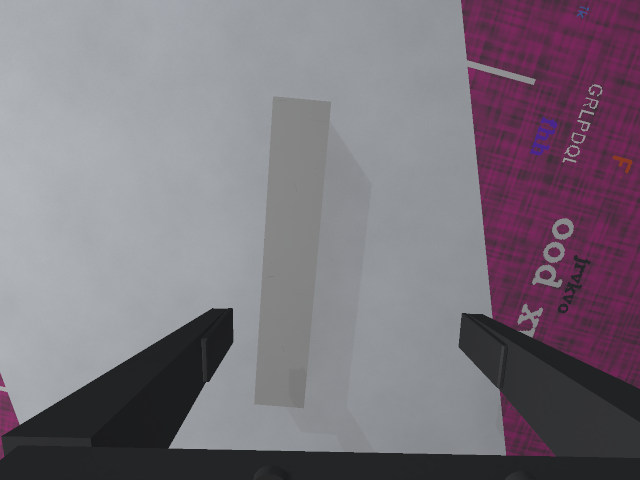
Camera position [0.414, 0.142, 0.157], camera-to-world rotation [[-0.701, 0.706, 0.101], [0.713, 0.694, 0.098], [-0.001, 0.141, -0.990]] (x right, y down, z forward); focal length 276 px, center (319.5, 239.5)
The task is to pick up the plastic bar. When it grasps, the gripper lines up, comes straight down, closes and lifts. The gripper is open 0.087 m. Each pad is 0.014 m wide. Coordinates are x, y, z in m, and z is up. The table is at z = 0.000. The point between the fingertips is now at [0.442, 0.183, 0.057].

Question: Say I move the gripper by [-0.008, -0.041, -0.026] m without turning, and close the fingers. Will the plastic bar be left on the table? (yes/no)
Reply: yes

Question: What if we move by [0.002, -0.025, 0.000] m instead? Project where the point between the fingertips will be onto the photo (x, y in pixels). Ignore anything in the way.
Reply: [295, 286]
